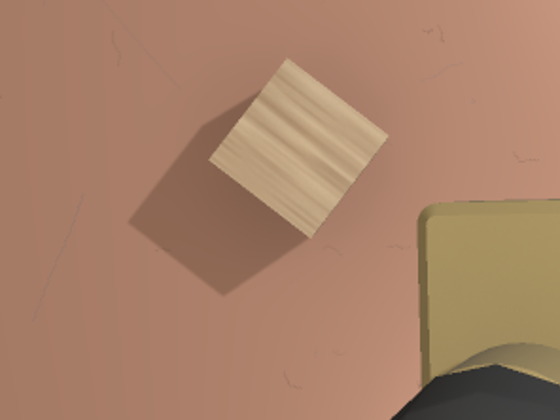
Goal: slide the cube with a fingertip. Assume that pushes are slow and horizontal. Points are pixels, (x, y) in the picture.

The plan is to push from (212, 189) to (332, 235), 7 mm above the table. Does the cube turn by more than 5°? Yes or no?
Yes
